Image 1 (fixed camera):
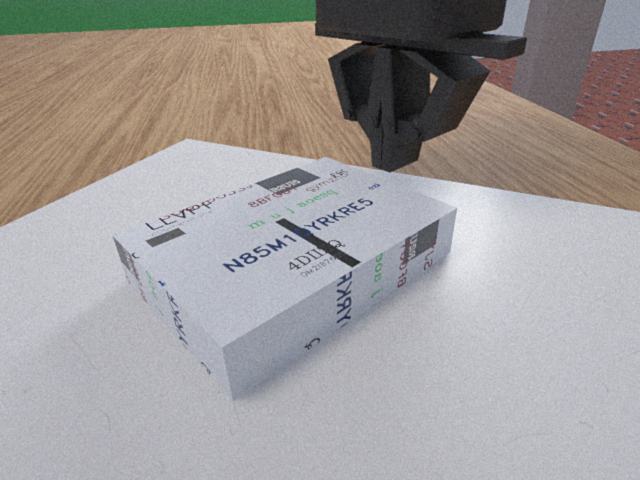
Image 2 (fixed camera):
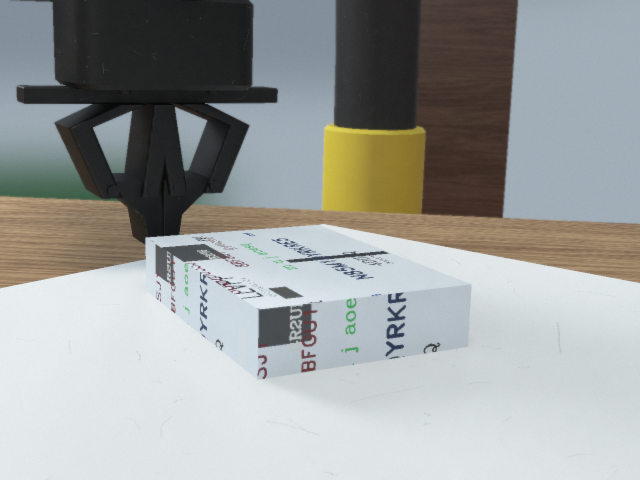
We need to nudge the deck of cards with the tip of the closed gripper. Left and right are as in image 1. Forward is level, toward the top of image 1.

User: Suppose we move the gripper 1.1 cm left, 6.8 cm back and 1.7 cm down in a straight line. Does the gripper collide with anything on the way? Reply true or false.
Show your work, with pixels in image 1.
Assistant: Path of the gripper's tip: (395, 163) to (388, 274)
Height above the table: 1.1 cm to -0.6 cm
After 2.7 cm, a finger hits the deck of cards at (380, 177).
Answer: true
